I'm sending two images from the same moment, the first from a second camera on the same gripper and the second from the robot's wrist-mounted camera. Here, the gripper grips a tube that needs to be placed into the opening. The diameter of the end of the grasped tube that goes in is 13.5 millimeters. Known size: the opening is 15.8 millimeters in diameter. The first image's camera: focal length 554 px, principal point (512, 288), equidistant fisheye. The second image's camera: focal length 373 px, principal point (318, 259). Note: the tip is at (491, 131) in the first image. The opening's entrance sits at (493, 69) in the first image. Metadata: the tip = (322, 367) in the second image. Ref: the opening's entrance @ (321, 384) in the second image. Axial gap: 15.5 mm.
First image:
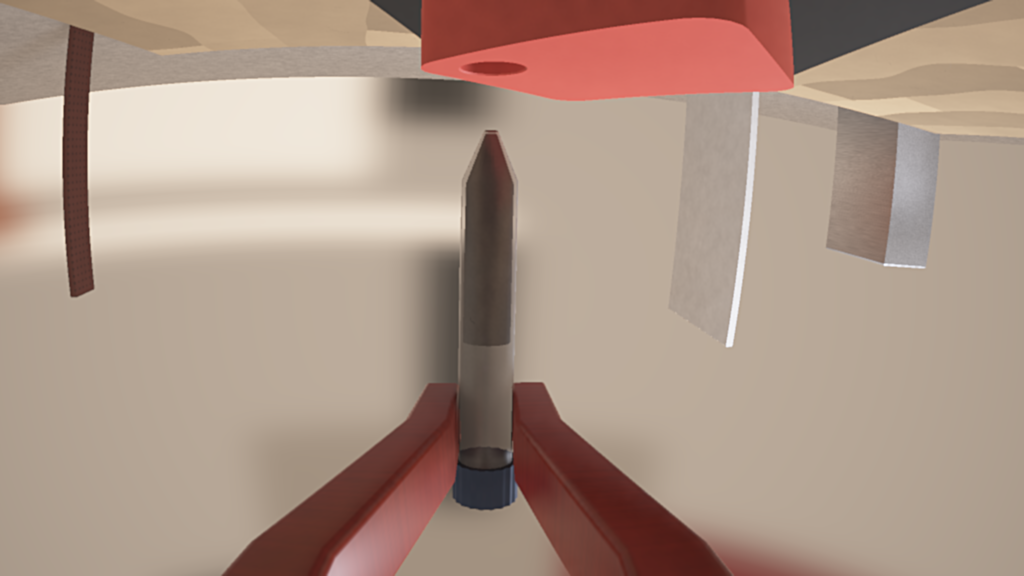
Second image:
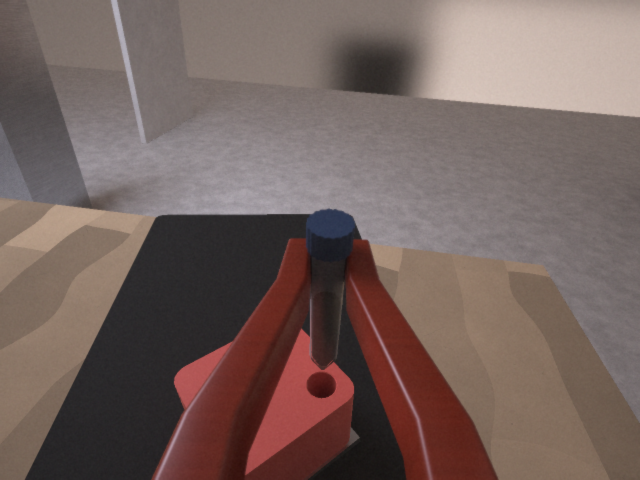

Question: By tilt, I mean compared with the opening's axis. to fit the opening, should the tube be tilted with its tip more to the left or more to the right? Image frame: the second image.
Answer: right
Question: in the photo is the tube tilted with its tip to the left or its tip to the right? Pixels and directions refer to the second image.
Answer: left
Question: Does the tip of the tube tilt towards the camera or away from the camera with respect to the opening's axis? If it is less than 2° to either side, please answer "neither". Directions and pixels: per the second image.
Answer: Away
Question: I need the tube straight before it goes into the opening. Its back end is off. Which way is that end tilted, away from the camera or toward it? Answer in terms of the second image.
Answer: Toward the camera.
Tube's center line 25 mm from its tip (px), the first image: (488, 234)
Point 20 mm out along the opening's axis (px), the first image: (493, 149)
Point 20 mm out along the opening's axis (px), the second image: (321, 360)
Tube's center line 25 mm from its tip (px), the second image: (324, 338)
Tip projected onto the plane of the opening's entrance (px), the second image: (322, 385)
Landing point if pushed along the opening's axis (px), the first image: (491, 68)
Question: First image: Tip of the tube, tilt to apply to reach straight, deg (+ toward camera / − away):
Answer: 5°
